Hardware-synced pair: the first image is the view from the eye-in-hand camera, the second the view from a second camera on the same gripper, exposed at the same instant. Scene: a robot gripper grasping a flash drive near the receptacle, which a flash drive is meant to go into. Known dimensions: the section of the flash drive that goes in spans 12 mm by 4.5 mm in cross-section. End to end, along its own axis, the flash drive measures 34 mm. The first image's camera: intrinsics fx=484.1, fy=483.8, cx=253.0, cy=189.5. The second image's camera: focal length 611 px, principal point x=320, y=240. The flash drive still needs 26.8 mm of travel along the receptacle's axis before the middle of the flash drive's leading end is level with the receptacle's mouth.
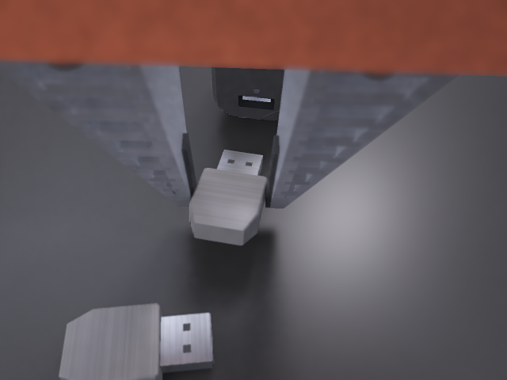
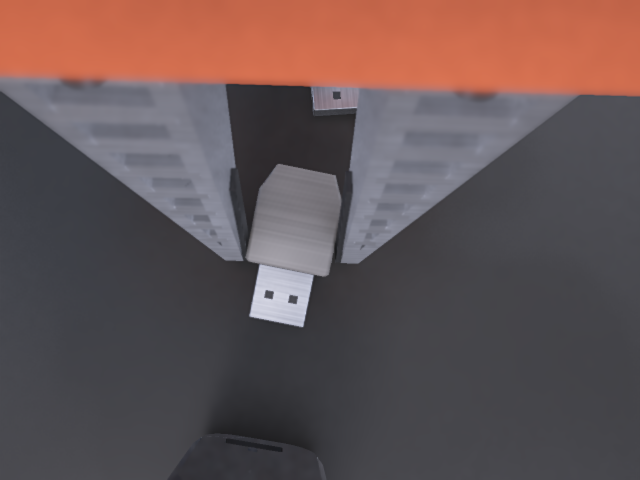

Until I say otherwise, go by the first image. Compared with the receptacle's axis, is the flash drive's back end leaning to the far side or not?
No

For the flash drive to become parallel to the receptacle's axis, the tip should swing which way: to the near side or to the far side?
Near side

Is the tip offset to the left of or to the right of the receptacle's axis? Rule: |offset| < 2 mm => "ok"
ok

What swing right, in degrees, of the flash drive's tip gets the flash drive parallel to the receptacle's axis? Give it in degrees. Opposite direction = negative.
-3

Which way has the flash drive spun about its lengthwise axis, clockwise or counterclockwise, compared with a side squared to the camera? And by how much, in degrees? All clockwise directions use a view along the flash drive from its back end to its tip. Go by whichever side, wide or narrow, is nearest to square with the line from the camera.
12° counterclockwise
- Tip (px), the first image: x=243, y=158
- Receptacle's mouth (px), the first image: x=256, y=102
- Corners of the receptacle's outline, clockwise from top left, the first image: x=238, y=95, x=274, y=98, x=273, y=110, x=238, y=106
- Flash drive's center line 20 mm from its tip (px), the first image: x=229, y=199
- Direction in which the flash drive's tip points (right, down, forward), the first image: [0.17, -0.62, 0.77]
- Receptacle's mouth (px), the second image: x=254, y=445
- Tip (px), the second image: x=276, y=320
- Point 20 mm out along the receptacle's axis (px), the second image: x=271, y=351
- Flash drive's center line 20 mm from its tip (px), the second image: x=294, y=231
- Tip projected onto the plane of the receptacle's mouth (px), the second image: x=254, y=445
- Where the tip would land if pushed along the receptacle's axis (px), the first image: x=256, y=102
